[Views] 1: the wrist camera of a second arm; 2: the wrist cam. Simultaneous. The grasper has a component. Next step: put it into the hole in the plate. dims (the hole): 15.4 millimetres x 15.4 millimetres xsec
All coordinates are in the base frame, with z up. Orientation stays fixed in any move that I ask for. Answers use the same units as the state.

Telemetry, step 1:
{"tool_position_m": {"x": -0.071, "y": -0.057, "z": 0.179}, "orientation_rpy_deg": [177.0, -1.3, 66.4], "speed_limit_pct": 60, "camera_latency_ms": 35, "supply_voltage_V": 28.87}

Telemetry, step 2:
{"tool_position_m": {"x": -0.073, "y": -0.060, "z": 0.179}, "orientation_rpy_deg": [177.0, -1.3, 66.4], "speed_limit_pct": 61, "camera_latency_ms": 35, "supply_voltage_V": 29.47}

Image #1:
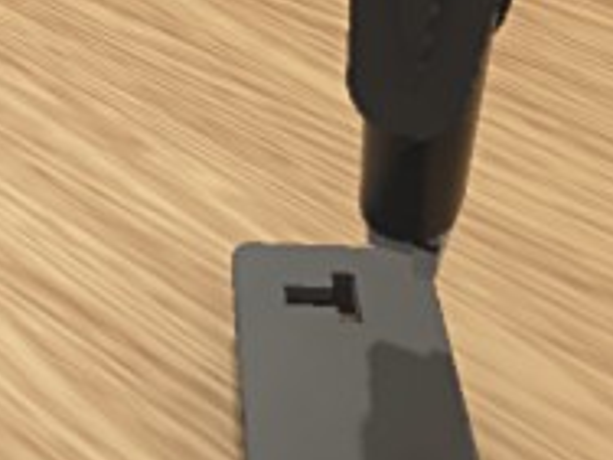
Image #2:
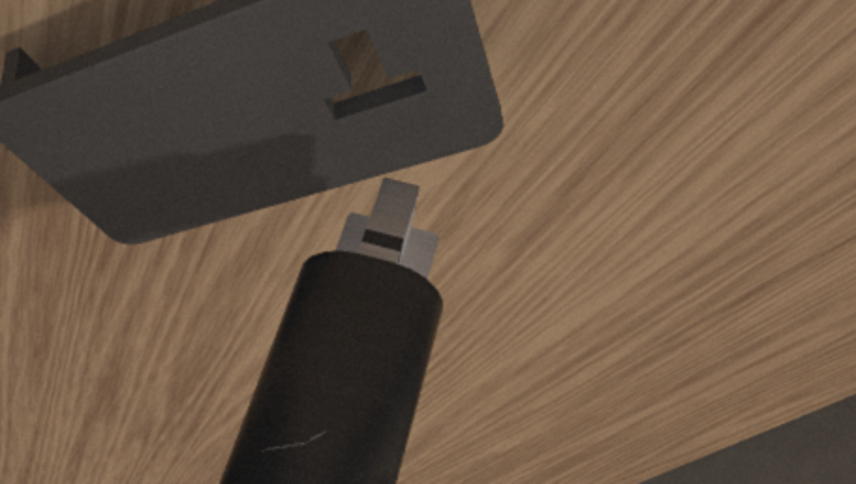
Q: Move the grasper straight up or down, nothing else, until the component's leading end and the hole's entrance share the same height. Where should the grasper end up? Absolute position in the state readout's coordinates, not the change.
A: {"x": -0.073, "y": -0.060, "z": 0.163}
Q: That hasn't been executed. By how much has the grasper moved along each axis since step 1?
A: {"x": -0.002, "y": -0.003, "z": 0.000}
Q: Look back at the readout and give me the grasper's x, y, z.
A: {"x": -0.073, "y": -0.060, "z": 0.179}
